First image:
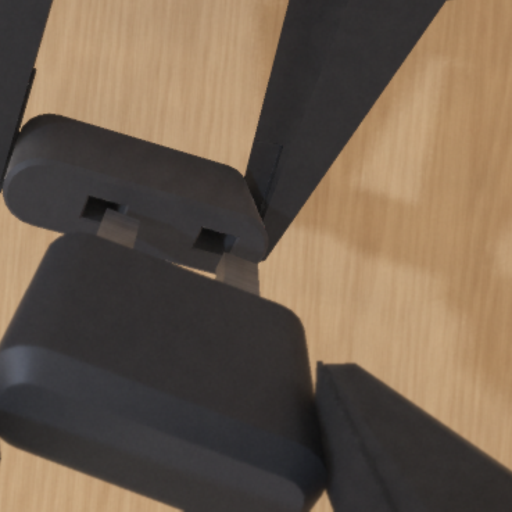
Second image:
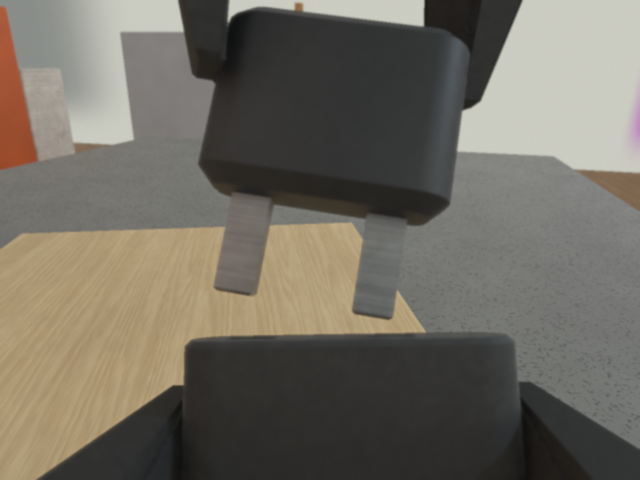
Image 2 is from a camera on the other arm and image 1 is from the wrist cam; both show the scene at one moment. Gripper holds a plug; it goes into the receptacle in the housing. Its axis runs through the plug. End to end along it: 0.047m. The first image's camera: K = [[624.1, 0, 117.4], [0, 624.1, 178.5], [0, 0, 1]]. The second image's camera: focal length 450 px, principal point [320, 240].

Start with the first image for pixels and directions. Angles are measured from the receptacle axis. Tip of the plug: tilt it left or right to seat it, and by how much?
Left by 10°
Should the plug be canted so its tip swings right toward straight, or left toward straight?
Left
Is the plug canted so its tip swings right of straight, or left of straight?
Right
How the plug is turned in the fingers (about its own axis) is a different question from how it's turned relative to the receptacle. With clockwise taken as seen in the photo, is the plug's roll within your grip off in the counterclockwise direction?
No
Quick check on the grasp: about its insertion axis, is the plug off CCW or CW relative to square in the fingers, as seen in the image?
CW
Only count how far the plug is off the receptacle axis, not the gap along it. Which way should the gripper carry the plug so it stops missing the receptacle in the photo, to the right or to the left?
It should carry it to the left.
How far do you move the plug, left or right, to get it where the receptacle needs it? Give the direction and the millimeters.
2.8 mm left
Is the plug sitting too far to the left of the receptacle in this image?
No
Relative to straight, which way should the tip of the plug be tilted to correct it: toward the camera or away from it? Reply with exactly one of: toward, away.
toward
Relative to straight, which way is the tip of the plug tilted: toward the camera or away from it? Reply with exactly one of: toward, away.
away
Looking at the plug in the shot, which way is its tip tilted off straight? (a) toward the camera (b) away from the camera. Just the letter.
b
